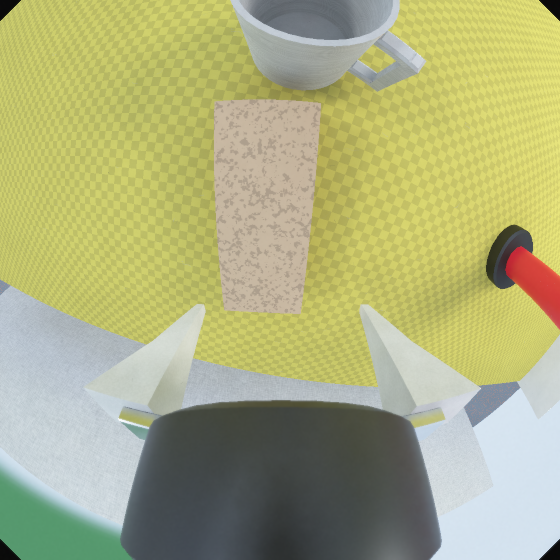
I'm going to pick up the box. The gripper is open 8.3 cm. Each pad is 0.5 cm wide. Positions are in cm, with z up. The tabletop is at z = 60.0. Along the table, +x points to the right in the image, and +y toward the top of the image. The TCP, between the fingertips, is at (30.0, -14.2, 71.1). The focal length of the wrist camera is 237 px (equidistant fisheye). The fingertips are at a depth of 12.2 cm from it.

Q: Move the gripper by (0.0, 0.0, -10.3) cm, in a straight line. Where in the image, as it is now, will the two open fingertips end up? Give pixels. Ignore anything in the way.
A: (236, 235) and (328, 235)

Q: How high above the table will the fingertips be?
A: 0.8 cm

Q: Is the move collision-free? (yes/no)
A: no
